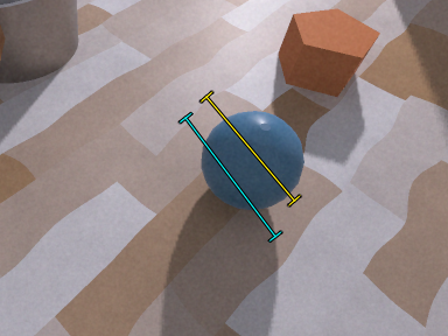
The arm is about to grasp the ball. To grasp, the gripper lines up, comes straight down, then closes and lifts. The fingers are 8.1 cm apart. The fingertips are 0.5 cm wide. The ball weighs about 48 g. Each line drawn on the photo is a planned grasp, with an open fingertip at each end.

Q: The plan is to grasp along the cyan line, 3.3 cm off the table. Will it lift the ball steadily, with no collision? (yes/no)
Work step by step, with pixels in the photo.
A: Open fingertips: [185, 117] and [275, 236]
Way in: clear.
The fingers overlap it by 1.3 cm from their tips.
They meet a corner or a slope.
That's too steep for friction to hold.
Answer: no
